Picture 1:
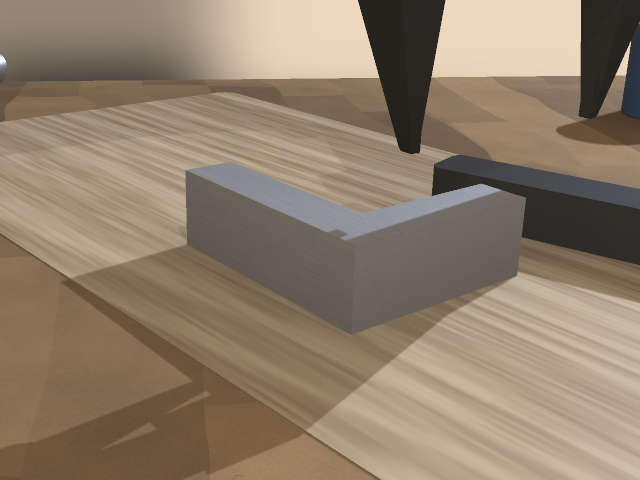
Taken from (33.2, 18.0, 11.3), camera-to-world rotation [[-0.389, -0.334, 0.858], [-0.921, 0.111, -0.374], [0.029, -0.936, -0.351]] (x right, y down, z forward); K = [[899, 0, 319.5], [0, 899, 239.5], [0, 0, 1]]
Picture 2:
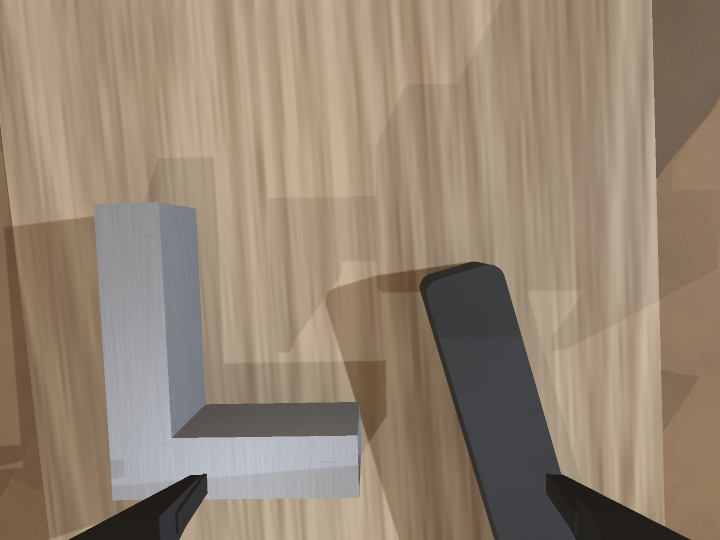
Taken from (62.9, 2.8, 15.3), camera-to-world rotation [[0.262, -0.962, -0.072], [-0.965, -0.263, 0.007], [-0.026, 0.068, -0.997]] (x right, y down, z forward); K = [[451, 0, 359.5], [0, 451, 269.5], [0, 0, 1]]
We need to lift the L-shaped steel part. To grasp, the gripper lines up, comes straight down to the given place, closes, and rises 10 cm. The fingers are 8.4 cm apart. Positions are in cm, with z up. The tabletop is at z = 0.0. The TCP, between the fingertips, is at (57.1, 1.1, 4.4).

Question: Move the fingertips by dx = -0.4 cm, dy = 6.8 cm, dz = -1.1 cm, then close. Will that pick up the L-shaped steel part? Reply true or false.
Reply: false
